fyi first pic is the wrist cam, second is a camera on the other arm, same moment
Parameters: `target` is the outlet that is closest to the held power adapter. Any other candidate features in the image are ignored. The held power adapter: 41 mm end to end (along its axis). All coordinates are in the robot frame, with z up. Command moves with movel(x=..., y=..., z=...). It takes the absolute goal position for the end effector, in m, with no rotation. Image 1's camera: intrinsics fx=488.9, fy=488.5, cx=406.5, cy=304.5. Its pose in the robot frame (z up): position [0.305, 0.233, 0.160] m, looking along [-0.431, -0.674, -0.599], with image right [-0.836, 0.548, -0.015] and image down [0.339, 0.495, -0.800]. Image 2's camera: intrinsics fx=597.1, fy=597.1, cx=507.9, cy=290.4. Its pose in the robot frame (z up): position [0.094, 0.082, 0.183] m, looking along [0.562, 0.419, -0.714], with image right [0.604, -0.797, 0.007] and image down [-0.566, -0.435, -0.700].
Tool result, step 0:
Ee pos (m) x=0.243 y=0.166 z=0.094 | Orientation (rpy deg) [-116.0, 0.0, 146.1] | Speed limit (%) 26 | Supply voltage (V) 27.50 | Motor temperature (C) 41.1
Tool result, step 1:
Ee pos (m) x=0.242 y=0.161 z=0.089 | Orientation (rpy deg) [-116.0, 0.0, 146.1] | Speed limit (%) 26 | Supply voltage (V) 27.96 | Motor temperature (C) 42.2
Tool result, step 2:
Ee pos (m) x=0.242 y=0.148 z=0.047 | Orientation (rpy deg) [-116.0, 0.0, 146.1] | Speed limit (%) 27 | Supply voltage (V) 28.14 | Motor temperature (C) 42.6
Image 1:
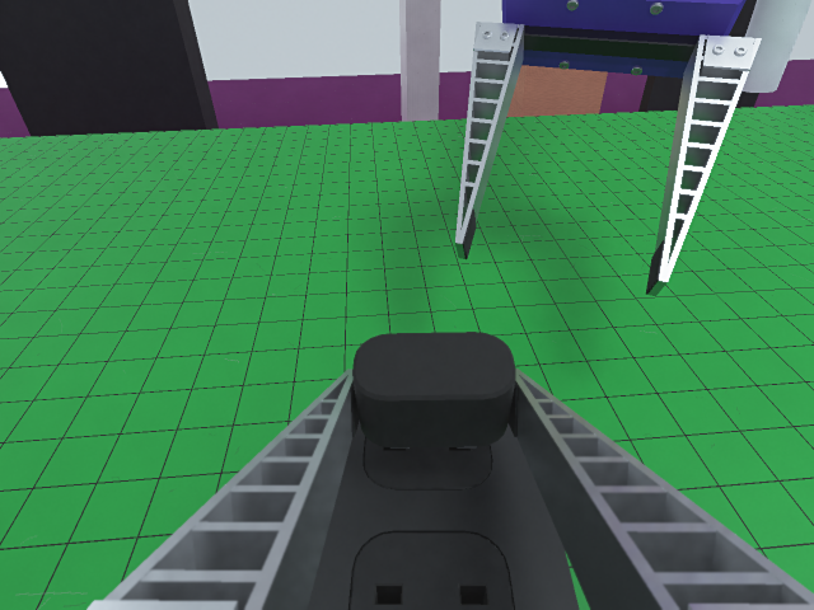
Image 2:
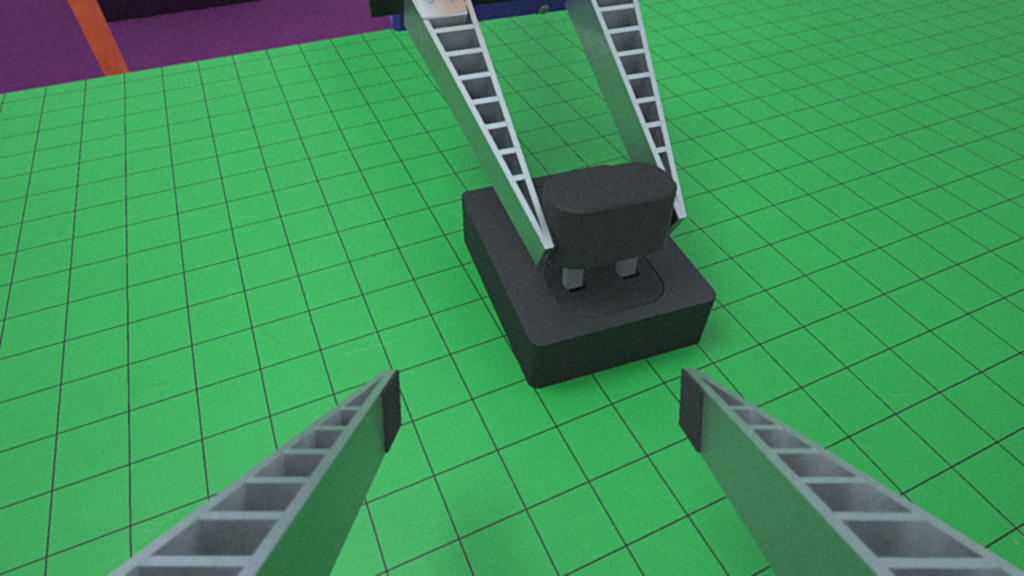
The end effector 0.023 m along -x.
movel(x=0.219, y=0.148, z=0.047)

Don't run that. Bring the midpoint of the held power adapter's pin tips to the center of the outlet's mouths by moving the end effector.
movel(x=0.244, y=0.147, z=0.046)

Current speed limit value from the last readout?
27%
